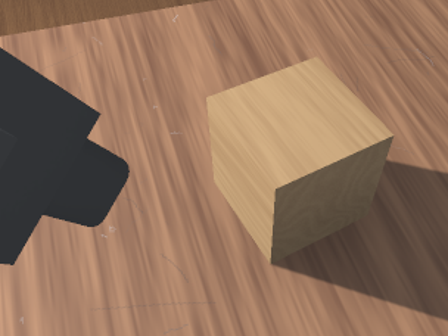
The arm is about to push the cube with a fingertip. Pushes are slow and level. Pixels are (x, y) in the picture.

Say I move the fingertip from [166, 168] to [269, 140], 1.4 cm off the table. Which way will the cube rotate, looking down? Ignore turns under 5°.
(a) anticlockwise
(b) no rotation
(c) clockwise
c
